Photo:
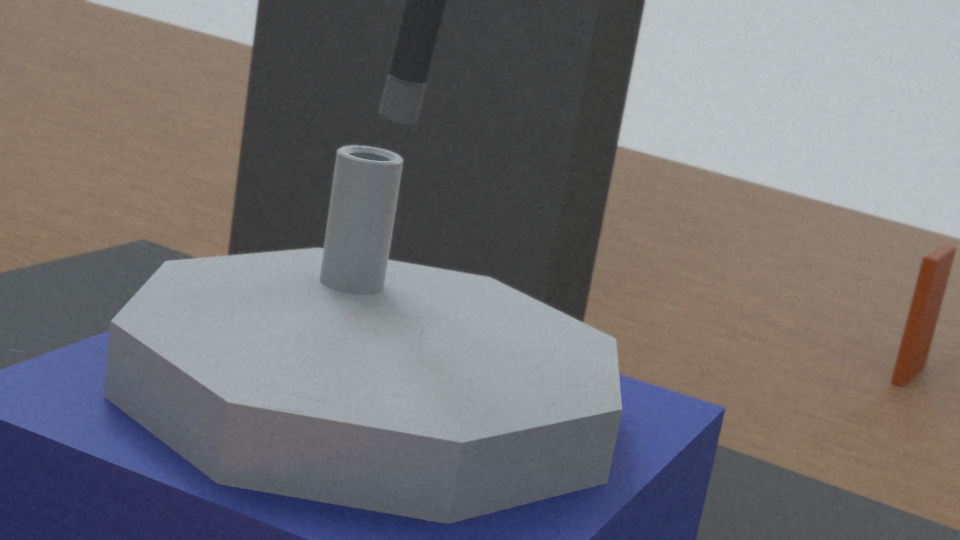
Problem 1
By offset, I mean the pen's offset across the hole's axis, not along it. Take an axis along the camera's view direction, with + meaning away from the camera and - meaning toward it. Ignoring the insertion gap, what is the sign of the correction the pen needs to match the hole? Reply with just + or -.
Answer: +

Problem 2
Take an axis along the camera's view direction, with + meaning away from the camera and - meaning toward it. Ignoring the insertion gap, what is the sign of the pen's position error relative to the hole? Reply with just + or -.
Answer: -

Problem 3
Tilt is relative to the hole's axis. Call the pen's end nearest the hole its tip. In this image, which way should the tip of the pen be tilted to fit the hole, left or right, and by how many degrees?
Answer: Right, 5 degrees

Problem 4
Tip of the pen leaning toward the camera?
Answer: No

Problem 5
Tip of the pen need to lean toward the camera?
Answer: Yes

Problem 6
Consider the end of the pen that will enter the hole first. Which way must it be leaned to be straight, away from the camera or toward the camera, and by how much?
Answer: Toward the camera, 3°

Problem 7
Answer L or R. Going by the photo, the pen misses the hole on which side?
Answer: R
